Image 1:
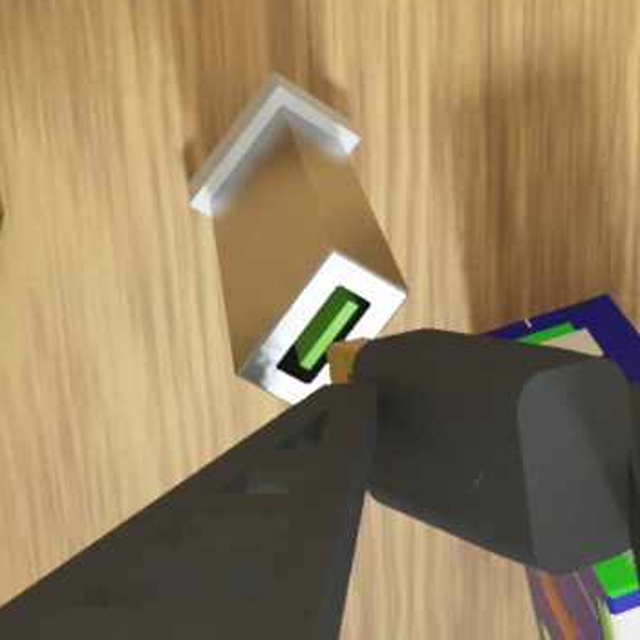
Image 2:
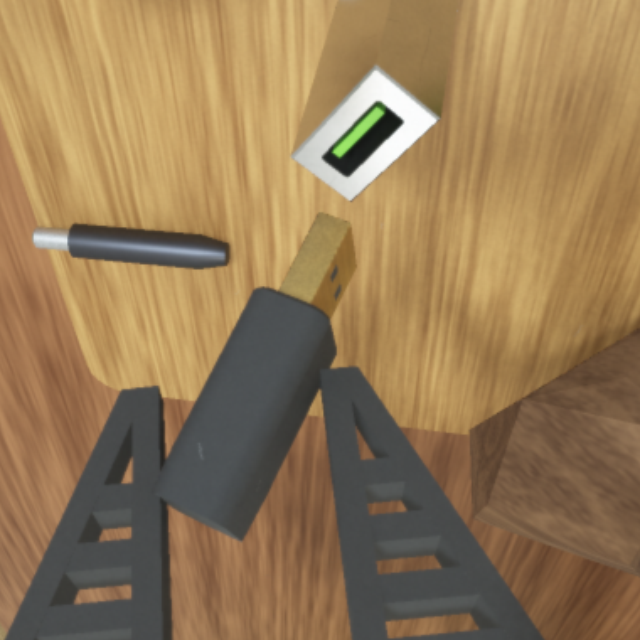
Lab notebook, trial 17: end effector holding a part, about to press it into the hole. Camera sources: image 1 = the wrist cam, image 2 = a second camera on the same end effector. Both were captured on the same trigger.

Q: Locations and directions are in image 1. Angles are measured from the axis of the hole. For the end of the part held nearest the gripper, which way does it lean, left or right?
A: right
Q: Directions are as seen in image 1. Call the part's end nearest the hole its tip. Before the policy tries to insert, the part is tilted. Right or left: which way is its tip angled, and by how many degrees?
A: Left, 21 degrees
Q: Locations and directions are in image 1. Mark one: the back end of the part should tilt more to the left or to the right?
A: left
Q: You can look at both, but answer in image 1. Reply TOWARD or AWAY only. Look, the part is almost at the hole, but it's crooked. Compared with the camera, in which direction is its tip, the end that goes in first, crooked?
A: AWAY
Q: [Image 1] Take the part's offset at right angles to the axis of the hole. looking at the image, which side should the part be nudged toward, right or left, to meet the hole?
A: left
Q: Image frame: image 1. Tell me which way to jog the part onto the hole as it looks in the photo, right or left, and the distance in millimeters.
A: Left, 0.9 millimeters
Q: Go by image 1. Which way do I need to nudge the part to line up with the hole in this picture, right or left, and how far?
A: Left, 0.9 mm
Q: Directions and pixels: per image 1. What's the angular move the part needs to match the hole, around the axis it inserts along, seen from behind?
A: 37 degrees clockwise
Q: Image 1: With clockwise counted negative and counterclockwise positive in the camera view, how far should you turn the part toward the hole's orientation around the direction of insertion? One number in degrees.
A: -37°
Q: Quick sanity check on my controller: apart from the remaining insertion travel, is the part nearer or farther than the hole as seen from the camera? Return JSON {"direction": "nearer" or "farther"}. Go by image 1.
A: {"direction": "nearer"}
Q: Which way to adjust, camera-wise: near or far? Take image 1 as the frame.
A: Far.
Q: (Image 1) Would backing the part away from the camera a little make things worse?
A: No
